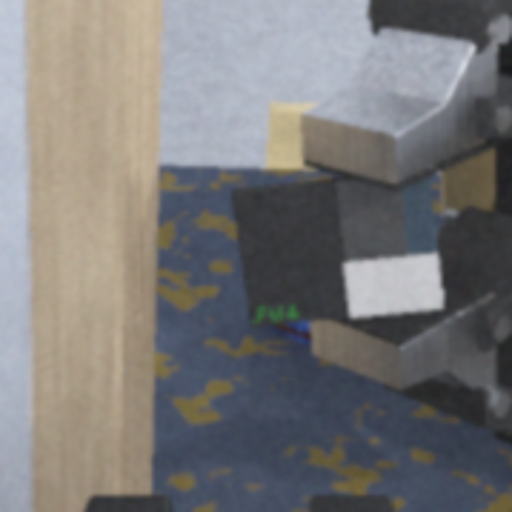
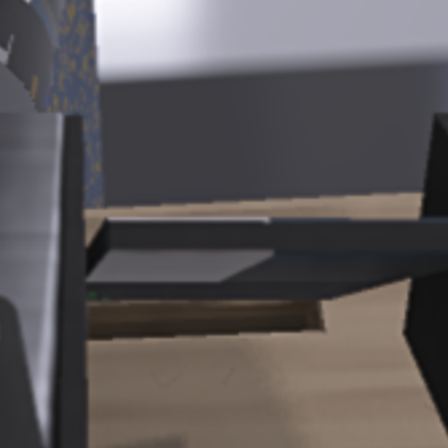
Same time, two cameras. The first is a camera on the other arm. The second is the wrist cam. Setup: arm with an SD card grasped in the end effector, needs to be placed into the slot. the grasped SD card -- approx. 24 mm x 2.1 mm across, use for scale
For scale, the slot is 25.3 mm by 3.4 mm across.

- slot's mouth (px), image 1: (140, 248)
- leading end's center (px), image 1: (241, 259)
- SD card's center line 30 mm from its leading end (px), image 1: (424, 240)
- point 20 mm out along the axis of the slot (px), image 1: (260, 261)
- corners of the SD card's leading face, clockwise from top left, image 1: (231, 188), (251, 321), (250, 327), (230, 193)
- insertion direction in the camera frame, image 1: [-0.99, -0.09, 0.07]
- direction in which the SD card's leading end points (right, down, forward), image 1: [-0.99, 0.11, 0.05]
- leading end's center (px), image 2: (200, 288)
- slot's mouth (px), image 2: (199, 317)
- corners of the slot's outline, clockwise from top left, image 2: (80, 305), (316, 294), (322, 330), (81, 340)
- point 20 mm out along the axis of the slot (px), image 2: (200, 280)
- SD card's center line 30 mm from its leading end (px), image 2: (296, 240)
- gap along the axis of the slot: 16.9 mm
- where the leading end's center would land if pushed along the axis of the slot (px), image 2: (199, 318)
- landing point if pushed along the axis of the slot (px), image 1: (140, 248)

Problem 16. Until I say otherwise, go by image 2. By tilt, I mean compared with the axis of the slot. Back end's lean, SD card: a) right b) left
a

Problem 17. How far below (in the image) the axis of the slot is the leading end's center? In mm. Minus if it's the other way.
0.0

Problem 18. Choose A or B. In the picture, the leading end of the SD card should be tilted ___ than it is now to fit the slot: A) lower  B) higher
A

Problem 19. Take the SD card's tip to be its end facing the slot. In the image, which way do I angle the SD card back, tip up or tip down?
Tip down
